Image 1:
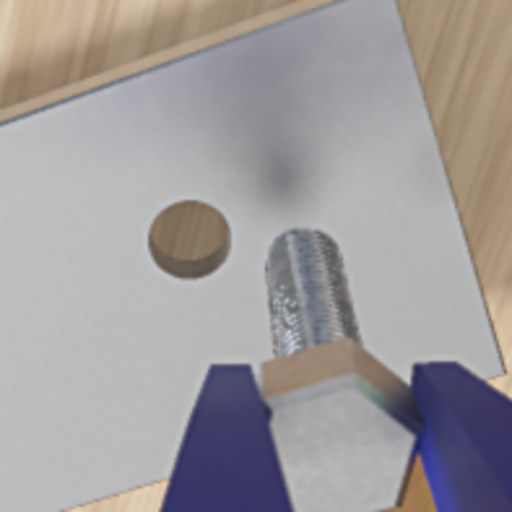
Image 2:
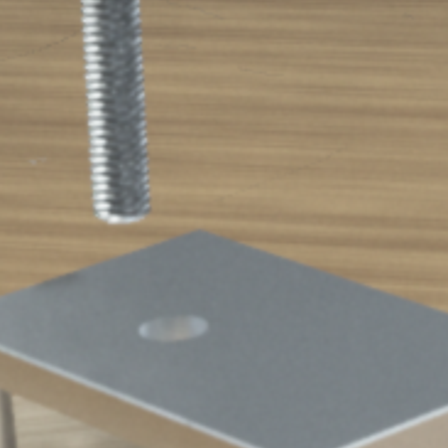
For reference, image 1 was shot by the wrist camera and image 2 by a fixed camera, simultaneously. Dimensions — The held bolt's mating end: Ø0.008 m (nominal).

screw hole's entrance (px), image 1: (189, 240)
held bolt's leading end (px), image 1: (303, 261)
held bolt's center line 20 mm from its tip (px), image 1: (316, 345)
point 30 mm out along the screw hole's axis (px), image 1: (195, 351)
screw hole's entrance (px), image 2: (173, 328)
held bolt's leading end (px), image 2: (122, 213)
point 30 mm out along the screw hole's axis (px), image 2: (155, 111)
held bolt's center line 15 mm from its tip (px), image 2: (116, 106)
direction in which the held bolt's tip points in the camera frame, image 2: [0.02, 0.91, 0.41]
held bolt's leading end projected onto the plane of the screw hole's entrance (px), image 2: (130, 305)
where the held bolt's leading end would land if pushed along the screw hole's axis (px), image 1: (292, 219)
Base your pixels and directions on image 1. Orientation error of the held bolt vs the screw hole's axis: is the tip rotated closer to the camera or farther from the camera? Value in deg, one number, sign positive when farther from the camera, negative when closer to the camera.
-1
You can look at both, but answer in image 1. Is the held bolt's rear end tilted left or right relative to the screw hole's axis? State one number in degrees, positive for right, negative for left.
-2
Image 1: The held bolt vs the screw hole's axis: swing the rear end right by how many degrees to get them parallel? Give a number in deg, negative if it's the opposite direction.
2
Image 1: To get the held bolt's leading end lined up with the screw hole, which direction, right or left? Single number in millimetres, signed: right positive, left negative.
-11.5
